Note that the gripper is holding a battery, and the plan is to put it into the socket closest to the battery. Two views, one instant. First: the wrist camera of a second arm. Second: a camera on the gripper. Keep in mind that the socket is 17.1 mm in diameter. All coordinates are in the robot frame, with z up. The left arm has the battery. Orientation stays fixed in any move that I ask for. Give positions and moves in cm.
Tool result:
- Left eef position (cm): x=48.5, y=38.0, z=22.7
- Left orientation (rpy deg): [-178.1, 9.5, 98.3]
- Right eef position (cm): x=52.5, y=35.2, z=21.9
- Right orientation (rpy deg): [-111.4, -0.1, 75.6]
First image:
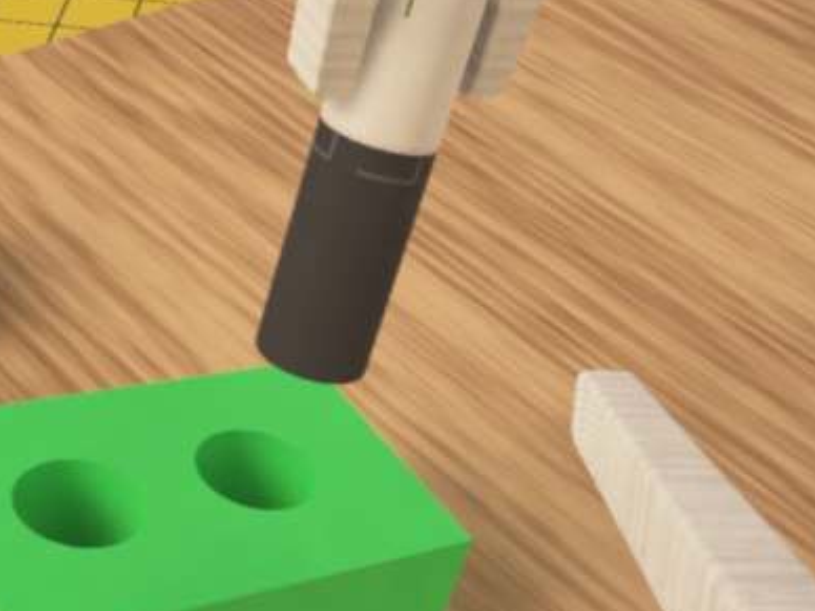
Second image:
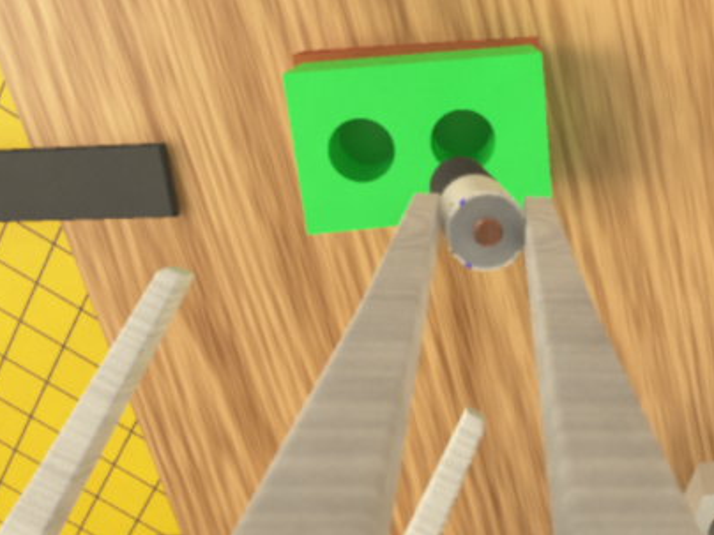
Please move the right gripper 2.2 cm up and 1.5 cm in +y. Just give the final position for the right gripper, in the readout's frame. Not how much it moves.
x=52.5, y=36.7, z=24.1

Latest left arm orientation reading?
[-178.1, 9.5, 98.3]
